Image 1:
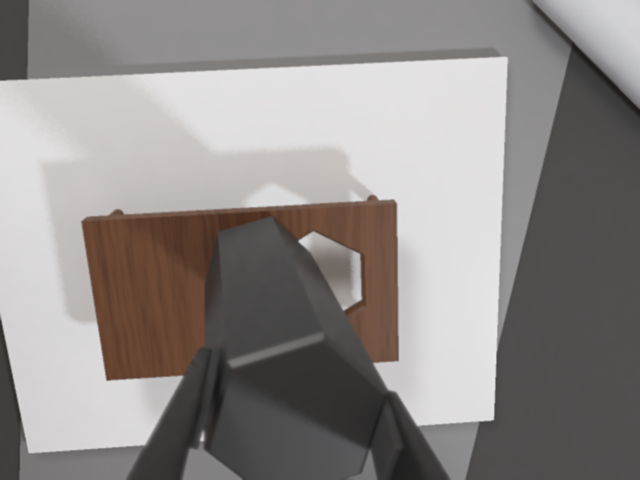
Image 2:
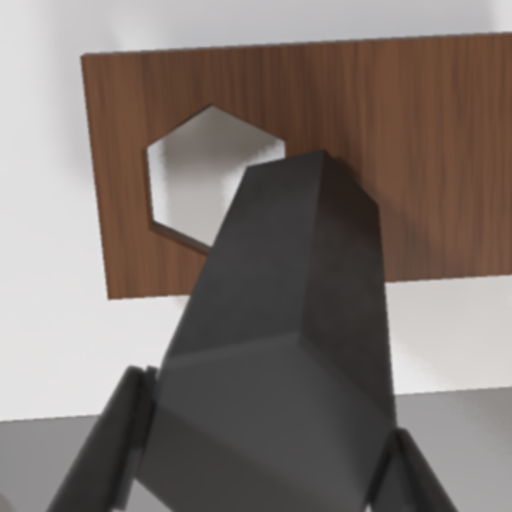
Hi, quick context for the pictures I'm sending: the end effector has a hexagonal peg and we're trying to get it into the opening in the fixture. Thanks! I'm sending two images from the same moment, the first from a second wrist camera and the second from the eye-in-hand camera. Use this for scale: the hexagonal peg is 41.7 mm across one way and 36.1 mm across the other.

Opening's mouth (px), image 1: (316, 284)
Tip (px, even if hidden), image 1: (258, 267)
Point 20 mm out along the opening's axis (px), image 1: (318, 303)
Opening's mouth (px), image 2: (217, 185)
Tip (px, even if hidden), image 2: (302, 220)
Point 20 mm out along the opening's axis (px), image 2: (215, 206)
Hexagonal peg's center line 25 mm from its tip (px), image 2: (296, 253)
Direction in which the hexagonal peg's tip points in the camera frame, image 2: [0.06, -0.31, 0.95]
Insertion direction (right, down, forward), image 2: [-0.06, -0.28, 0.96]
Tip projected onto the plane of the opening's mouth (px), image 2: (301, 216)
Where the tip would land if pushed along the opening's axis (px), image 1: (258, 264)

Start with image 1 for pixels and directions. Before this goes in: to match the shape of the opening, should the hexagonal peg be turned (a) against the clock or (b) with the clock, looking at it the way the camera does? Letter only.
a

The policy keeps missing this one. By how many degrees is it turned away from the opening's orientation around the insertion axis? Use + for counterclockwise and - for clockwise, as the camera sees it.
-19°

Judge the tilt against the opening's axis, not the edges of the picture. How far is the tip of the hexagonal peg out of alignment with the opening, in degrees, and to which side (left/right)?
7 degrees, left

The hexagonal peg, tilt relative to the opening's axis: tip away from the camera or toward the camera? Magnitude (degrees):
Away, 1°

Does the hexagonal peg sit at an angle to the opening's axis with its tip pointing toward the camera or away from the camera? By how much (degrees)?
Away, 1°

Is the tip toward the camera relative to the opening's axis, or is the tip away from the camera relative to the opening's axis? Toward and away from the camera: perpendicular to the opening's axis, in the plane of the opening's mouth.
Toward

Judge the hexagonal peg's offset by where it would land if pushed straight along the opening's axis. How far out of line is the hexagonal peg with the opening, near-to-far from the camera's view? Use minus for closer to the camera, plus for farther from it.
-8.9 mm
